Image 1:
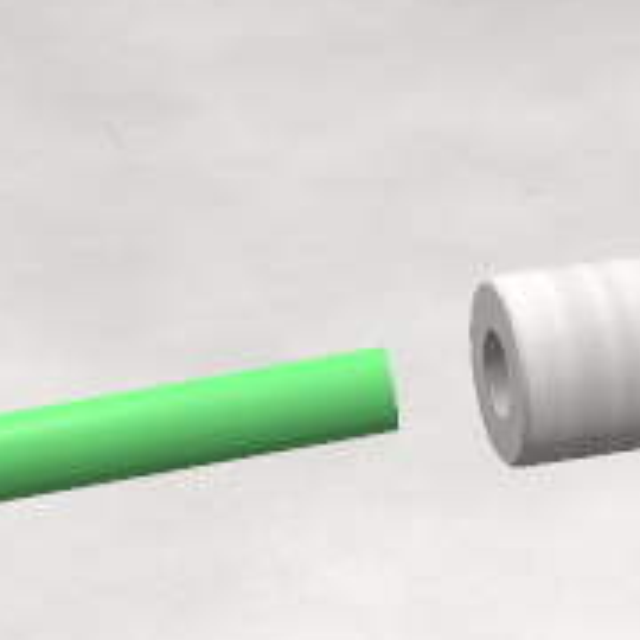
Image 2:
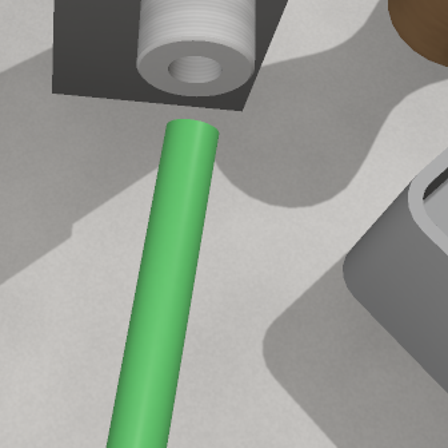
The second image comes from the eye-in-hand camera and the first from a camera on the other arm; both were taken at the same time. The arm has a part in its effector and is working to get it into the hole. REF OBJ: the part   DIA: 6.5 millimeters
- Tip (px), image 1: [390, 388]
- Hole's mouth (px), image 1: [496, 373]
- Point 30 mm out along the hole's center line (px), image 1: [112, 428]
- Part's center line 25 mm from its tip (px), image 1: [64, 446]
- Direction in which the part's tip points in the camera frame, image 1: [0.97, -0.17, 0.16]
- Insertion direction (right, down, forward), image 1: [0.94, -0.13, 0.30]
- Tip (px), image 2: [192, 129]
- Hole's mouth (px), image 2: [195, 69]
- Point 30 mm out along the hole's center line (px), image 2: [185, 299]
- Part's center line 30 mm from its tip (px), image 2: [149, 374]
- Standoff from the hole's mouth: 8 mm
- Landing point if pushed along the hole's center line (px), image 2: [195, 69]
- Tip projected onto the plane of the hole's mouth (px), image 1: [496, 373]
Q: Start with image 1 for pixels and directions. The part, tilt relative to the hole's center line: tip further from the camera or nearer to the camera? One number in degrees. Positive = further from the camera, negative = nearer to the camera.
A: -8
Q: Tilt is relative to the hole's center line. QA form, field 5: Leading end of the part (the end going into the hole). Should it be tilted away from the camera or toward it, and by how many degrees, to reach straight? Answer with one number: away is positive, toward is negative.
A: 8°
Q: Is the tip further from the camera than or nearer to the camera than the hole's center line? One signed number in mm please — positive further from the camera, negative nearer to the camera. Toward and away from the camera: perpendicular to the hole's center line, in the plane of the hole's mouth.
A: 0
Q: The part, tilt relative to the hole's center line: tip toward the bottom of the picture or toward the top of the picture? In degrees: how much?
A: Up, 2°
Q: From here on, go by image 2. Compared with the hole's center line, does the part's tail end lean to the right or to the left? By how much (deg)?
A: Left, 7°
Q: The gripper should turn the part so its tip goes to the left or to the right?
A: So the tip goes to the left.
